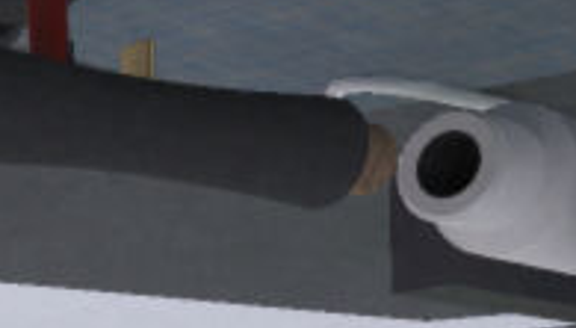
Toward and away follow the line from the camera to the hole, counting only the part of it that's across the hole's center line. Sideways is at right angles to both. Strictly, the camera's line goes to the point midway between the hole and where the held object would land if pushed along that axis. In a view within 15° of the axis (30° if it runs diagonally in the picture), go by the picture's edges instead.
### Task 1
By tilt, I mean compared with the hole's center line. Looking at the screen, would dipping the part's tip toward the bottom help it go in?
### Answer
Yes
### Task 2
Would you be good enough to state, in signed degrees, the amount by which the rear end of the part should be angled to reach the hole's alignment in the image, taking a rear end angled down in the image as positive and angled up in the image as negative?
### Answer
-4°
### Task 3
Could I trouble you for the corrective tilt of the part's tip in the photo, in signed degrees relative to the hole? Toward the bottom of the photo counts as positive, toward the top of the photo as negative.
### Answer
+4°
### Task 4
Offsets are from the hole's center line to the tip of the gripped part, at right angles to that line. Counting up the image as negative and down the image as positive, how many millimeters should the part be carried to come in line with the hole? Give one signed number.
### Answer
-1.0 mm
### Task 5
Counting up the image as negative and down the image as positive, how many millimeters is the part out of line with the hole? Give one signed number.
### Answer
+1.0 mm
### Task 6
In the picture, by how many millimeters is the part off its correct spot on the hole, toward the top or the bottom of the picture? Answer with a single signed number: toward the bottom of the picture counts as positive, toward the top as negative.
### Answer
+1.0 mm
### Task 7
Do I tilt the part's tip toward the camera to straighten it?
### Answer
No.
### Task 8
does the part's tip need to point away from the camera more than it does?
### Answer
yes
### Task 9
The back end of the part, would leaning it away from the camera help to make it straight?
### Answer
No
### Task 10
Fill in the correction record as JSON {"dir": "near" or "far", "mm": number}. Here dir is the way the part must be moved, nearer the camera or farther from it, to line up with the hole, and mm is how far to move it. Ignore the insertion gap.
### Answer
{"dir": "far", "mm": 1.3}
